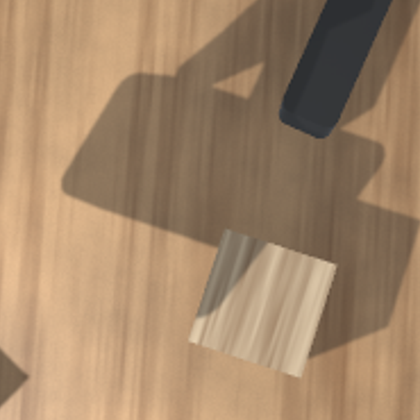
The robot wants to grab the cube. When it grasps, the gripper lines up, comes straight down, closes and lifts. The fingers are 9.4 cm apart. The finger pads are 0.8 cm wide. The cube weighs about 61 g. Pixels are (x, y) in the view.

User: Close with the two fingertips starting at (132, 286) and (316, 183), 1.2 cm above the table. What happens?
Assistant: It slips out as the fingers close.
